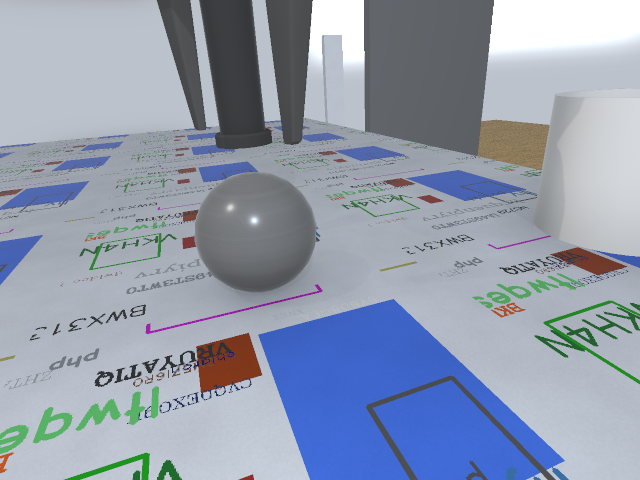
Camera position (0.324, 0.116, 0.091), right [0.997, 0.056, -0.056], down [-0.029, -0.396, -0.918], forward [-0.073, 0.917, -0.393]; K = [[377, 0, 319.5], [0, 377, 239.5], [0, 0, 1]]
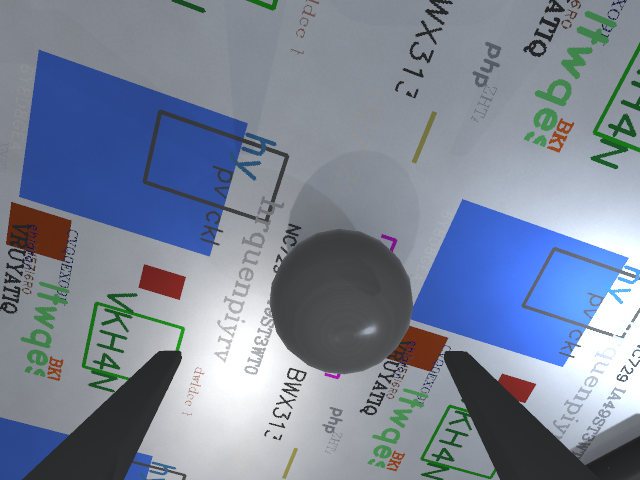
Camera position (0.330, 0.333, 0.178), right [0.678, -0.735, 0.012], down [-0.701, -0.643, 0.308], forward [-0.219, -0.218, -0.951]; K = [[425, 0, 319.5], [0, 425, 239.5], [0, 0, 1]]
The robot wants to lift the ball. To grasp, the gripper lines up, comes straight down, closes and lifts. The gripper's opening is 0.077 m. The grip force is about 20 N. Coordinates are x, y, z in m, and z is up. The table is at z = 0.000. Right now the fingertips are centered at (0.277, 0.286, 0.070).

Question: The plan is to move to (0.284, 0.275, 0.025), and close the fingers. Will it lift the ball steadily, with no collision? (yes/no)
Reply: yes
